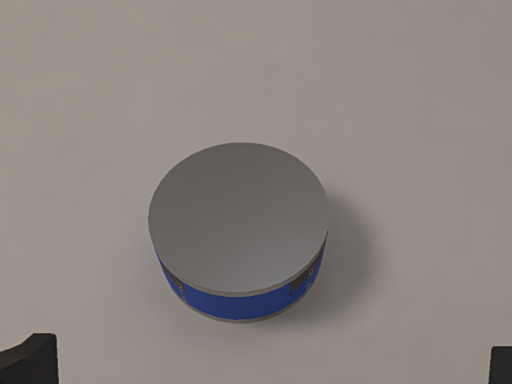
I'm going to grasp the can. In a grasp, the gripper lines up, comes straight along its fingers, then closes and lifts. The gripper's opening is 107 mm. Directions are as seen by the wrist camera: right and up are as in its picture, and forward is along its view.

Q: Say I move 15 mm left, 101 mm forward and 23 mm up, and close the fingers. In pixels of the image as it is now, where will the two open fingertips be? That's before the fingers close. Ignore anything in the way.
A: (118, 234) and (346, 239)

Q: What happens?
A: It's held firmly, and lifts cleanly.
